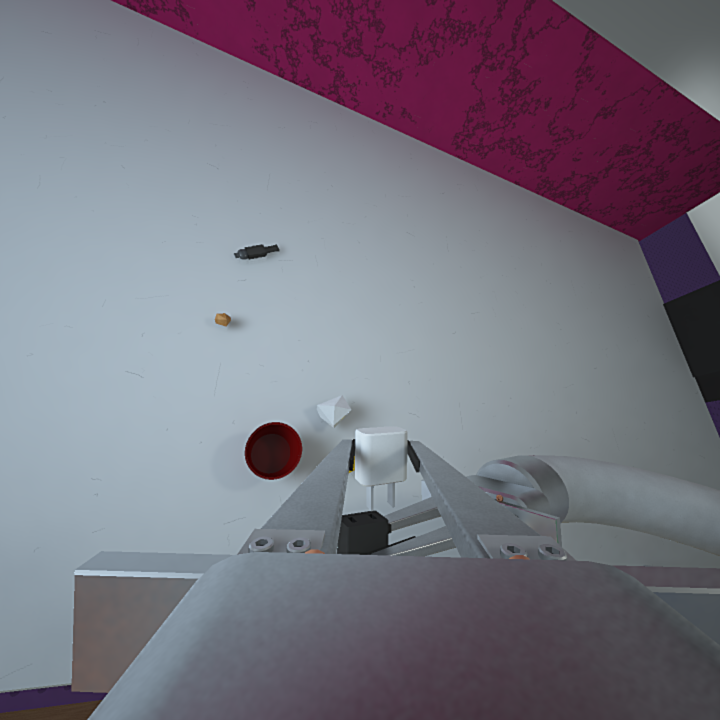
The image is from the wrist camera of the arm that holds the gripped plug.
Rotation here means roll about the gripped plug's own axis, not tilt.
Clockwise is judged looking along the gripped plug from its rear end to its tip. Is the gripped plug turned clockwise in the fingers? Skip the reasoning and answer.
no

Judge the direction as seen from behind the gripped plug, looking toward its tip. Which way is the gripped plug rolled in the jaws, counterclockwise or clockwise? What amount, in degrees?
counterclockwise, 22°

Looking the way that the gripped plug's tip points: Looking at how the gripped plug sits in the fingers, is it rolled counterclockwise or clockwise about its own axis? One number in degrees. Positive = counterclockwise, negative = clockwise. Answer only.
22

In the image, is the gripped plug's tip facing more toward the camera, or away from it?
away
